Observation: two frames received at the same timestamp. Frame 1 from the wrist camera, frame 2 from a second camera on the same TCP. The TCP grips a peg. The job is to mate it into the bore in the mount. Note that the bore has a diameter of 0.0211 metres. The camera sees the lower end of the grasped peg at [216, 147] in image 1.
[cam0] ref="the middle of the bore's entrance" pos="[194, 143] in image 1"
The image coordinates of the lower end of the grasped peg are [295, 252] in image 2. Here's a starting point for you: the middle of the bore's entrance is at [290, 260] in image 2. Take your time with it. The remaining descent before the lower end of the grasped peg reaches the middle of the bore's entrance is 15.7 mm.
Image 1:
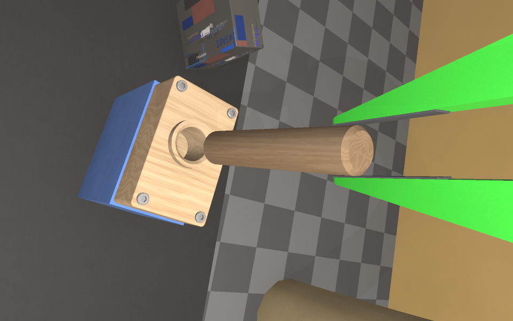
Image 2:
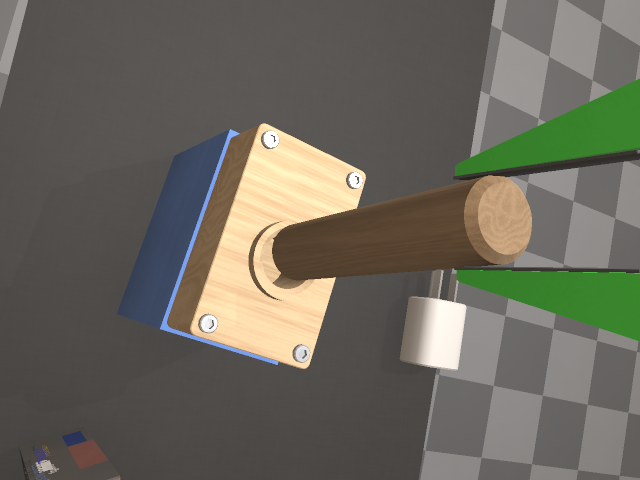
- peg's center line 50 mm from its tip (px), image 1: [272, 149]
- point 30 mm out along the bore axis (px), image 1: [221, 140]
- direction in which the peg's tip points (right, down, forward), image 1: [-0.63, -0.04, 0.78]
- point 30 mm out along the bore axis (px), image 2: [330, 261]
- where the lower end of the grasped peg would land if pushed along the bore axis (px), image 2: [276, 252]
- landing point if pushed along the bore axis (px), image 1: [202, 149]

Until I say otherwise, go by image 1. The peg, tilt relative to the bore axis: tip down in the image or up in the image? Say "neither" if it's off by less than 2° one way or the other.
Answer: up

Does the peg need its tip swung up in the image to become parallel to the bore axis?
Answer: no

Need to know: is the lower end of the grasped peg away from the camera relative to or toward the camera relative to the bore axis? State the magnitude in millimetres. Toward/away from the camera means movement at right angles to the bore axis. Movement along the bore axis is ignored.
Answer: away, 5 mm

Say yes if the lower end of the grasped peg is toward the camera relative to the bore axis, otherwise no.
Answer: no

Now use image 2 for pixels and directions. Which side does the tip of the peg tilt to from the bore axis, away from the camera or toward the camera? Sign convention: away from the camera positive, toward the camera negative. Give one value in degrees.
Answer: 0

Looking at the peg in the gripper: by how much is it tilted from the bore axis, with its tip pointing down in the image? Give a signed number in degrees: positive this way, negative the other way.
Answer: 4

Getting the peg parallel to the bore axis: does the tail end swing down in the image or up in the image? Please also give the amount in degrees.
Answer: down, 4°
